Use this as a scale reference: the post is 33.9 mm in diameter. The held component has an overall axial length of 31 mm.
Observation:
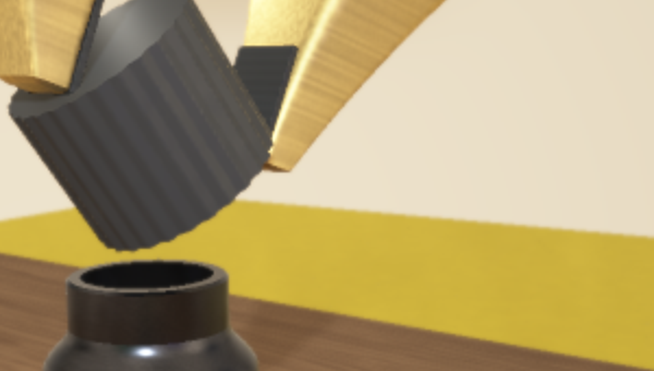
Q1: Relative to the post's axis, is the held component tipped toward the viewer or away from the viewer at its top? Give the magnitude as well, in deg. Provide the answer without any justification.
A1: 20 deg toward

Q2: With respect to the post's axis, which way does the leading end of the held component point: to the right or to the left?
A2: right

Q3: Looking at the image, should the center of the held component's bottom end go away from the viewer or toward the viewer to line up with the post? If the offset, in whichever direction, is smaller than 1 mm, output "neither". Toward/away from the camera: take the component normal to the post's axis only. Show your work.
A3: Leading end at (182, 184), post at (146, 274)
Gap along the axis ≈ 19.7 mm
Pushed straight on, it lands at (185, 284)
Its miss has a component of 11.6 px toward the viewer
Scale that way ≈ 1.05 px/mm
Offset = 11.6 / 1.05 = 11.0 mm
Answer: away
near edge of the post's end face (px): (145, 291)
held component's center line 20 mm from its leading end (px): (128, 101)
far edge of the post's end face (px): (147, 259)
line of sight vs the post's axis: 78 deg
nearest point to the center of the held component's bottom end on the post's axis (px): (143, 179)
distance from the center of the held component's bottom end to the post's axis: 13.5 mm
